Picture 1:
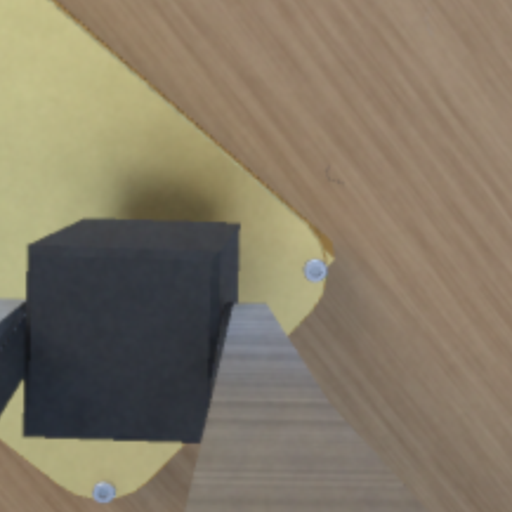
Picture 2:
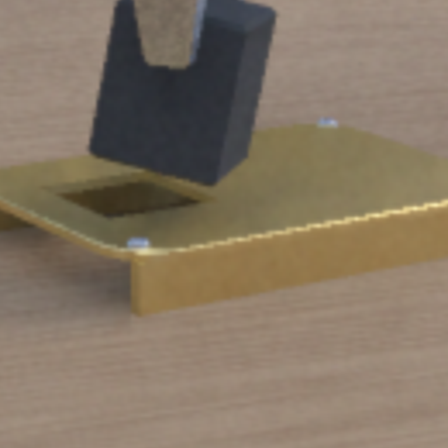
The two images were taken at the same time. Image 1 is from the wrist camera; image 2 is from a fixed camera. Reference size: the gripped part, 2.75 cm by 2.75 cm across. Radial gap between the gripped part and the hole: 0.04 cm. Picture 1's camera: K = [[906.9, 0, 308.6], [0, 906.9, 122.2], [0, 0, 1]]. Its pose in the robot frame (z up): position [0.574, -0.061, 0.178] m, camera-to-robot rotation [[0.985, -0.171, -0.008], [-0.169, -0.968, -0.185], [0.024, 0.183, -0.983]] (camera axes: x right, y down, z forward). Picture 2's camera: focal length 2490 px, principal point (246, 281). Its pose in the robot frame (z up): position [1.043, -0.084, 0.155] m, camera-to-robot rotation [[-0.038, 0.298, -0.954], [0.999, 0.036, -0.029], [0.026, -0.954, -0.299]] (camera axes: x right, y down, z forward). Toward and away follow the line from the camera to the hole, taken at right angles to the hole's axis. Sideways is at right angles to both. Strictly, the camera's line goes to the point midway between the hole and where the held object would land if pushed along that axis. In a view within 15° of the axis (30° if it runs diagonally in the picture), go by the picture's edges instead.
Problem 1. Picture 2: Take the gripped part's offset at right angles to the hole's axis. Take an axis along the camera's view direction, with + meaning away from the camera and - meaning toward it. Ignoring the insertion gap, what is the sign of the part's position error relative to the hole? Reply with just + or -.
-
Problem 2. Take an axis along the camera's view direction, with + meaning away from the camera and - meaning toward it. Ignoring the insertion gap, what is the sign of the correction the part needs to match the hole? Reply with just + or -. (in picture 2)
+
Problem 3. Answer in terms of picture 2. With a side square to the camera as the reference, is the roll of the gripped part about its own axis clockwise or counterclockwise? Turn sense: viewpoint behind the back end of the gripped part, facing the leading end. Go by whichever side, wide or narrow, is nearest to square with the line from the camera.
clockwise
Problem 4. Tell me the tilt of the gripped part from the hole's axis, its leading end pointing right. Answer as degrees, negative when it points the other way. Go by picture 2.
-10
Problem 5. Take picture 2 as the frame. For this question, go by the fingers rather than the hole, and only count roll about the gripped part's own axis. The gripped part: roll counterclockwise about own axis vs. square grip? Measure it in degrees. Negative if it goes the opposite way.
0
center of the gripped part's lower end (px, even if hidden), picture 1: (161, 296)
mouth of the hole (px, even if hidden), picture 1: (117, 329)
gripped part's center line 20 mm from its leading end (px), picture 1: (139, 323)
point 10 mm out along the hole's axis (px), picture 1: (107, 352)
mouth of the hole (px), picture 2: (128, 193)
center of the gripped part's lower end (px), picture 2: (168, 159)
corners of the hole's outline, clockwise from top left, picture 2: (37, 187), (147, 170), (221, 200), (108, 218)
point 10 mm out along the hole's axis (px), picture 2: (129, 148)
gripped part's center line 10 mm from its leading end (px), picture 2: (177, 113)
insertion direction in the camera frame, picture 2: [-0.03, 0.95, 0.30]
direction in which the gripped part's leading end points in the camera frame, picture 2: [-0.20, 0.94, 0.29]
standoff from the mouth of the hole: 11 mm
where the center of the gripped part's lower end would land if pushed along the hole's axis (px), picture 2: (167, 210)
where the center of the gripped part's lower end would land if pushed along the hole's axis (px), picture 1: (169, 275)
